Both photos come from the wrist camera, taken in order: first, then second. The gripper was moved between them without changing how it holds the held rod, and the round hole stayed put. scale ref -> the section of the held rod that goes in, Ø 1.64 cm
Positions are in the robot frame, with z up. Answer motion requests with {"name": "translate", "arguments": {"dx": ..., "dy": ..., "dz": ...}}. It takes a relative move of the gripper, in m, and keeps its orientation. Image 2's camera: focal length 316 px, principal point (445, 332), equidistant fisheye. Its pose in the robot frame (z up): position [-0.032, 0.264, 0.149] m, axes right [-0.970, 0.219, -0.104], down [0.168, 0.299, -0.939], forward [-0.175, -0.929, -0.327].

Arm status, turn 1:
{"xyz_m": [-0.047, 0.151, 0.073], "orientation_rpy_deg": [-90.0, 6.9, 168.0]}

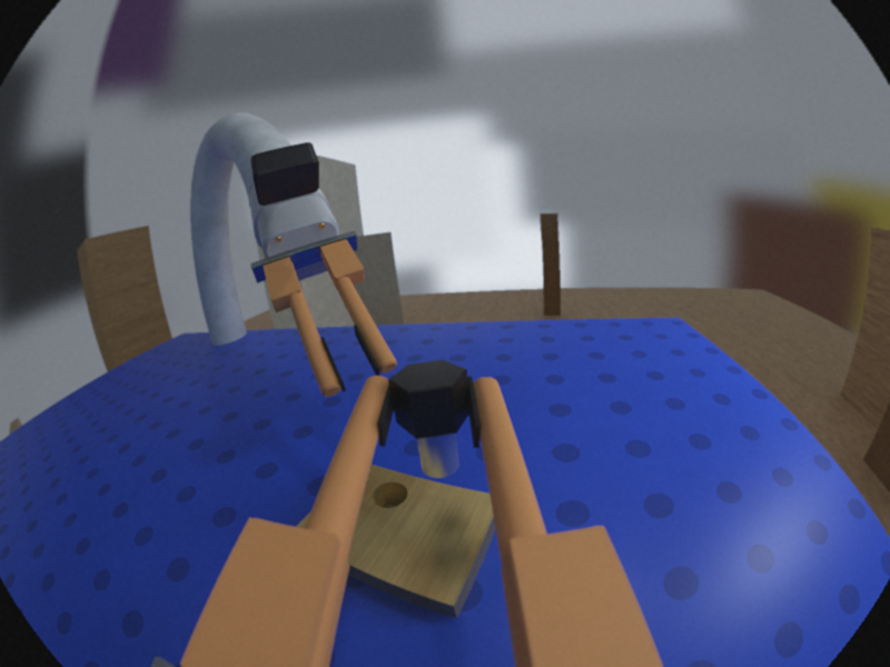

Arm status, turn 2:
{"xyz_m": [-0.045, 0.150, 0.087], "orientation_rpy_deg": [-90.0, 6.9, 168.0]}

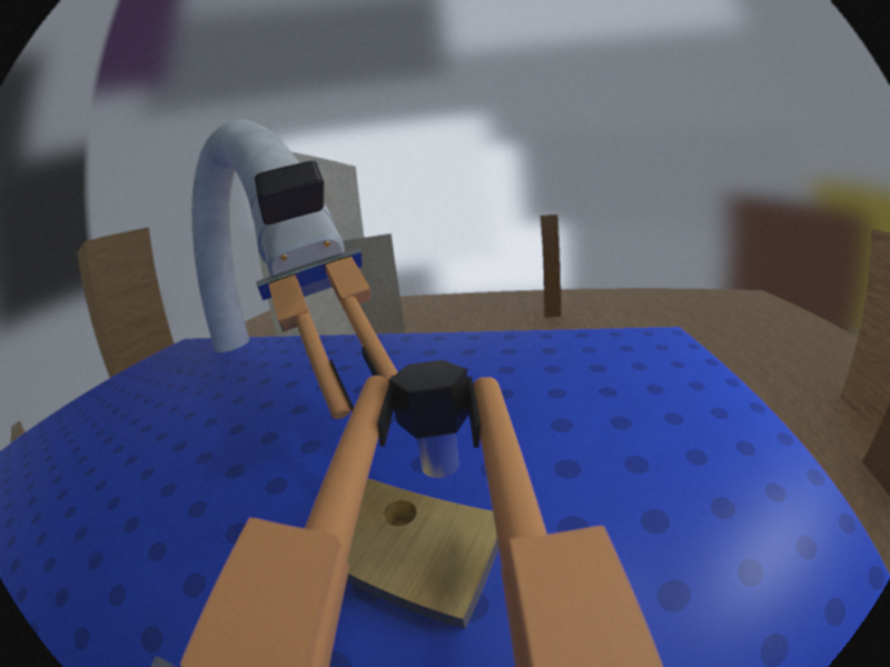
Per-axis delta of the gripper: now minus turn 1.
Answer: [0.002, -0.001, 0.014]
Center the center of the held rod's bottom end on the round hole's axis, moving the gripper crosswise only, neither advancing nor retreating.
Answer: {"name": "translate", "arguments": {"dx": 0.024, "dy": -0.008, "dz": 0.000}}
